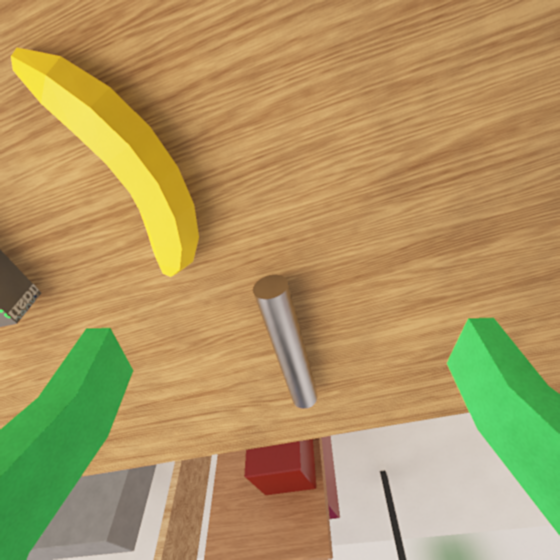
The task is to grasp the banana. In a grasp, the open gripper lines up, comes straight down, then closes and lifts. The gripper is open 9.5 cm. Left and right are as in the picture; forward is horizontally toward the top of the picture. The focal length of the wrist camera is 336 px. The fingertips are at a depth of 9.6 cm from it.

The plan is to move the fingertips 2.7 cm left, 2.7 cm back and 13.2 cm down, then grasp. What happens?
A finger hits the banana on the way in.

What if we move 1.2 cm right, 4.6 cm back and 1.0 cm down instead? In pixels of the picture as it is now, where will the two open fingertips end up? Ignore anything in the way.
[195, 401] and [435, 395]

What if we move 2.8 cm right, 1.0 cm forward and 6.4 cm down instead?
[237, 210] and [469, 203]

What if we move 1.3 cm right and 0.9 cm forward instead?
[159, 328] and [516, 319]
